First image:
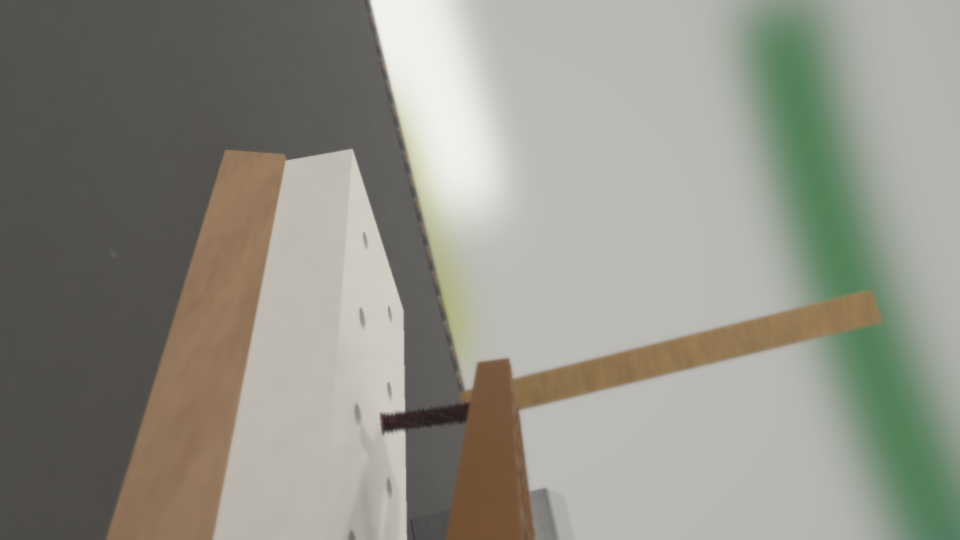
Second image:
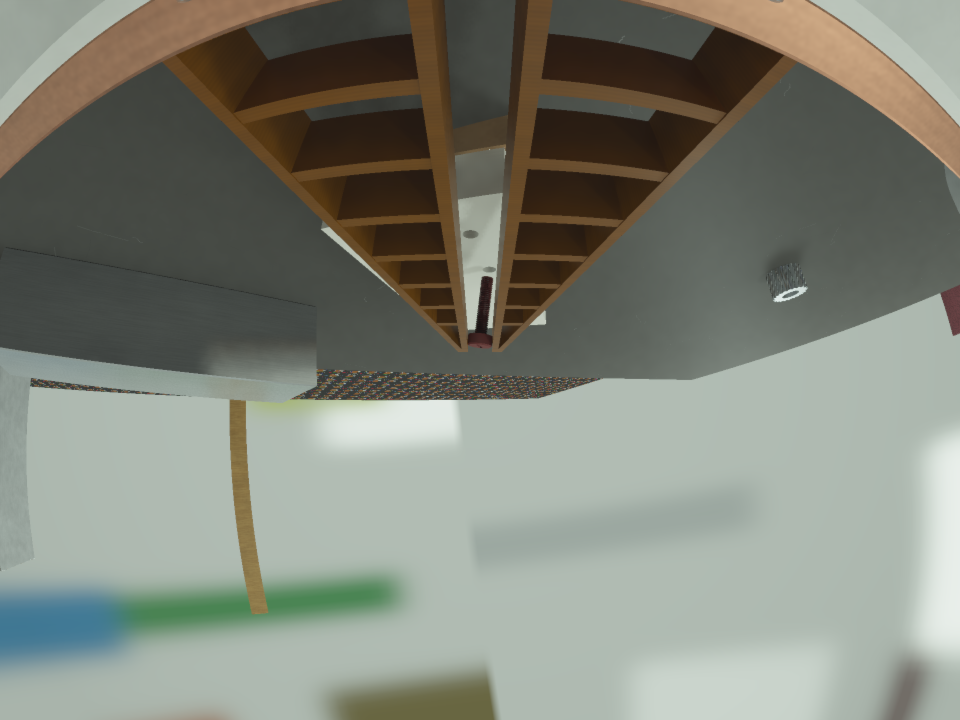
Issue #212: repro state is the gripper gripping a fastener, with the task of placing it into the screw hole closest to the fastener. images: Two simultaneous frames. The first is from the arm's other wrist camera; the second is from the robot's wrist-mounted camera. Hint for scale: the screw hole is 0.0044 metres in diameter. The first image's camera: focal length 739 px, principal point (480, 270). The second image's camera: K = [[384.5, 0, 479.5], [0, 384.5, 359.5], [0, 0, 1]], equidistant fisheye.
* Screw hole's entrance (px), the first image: (358, 416)
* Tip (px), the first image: (381, 423)
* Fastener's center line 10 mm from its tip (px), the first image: (441, 415)
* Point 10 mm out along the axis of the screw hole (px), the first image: (416, 407)
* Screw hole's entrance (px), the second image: (489, 269)
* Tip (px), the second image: (487, 278)
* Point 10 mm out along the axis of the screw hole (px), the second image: (489, 297)
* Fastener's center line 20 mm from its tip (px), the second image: (480, 339)
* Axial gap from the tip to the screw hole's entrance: 4 mm
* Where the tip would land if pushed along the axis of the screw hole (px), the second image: (487, 267)
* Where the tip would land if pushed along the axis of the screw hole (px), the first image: (357, 427)
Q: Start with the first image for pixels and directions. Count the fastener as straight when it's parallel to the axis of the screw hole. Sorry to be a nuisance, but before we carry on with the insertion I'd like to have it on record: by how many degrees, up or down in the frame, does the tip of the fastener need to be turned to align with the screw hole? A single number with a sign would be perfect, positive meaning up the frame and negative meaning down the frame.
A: -2°
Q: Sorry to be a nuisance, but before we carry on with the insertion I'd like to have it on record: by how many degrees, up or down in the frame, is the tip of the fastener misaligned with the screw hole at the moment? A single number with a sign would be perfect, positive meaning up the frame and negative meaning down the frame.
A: +2°
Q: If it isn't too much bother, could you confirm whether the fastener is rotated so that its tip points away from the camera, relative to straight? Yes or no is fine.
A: No
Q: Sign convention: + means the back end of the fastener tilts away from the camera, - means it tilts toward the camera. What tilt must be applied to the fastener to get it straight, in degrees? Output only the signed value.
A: -8
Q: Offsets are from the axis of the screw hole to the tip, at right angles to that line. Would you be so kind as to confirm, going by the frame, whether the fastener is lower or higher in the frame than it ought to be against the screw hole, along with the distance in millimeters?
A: Lower, 2 mm
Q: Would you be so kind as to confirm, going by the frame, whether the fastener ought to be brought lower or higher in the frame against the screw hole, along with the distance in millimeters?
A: Higher, 2 mm
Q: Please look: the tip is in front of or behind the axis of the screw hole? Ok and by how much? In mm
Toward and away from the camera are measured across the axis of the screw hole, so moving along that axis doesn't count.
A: In front, 1 mm
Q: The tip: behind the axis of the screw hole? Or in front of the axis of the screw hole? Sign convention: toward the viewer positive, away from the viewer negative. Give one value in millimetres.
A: +1
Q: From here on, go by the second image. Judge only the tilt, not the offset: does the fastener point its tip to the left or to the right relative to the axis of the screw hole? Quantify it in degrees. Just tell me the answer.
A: Right, 7°
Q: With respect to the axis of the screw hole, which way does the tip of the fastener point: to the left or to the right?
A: Right
